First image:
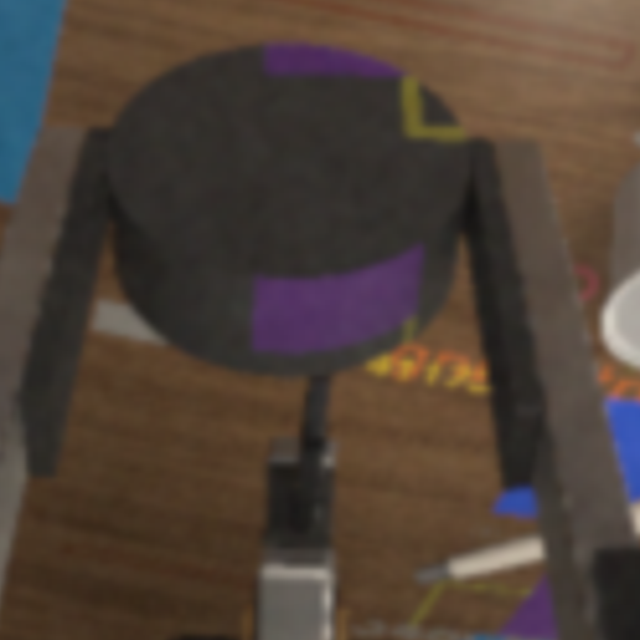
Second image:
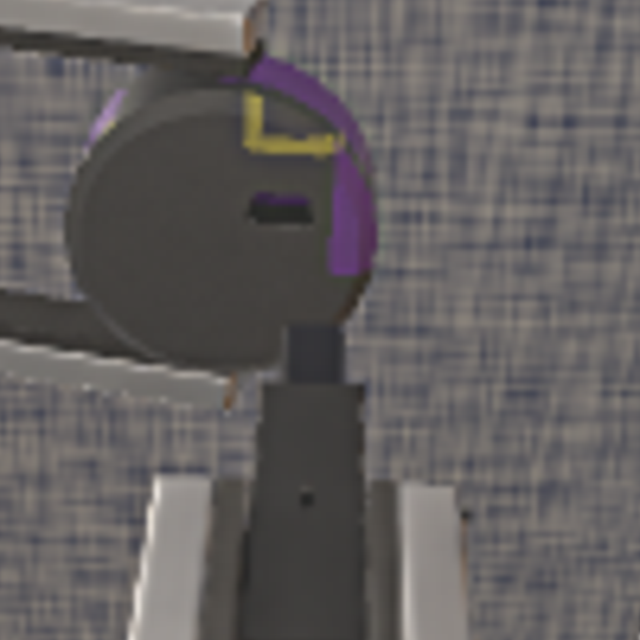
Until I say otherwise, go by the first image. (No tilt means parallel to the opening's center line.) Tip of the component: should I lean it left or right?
Left.

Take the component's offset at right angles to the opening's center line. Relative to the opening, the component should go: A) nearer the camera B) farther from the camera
A

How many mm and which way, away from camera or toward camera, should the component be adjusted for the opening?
4.4 mm toward the camera.

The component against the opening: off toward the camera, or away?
away
